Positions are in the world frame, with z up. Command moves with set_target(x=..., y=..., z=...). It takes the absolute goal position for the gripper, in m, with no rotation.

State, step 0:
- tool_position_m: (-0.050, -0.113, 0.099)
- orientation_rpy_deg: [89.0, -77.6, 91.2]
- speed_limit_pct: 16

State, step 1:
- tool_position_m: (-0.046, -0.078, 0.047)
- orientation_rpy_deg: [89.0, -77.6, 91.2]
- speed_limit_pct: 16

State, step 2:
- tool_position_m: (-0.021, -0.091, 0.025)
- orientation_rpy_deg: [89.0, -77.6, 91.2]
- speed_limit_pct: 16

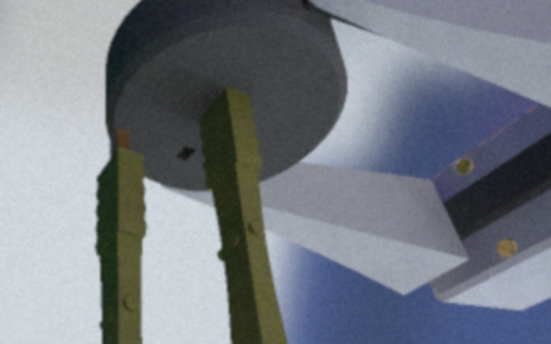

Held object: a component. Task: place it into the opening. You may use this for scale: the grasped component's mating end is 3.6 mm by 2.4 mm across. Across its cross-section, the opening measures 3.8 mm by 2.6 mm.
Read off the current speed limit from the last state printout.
16%
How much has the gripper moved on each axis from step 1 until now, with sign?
(0.025, -0.013, -0.022)
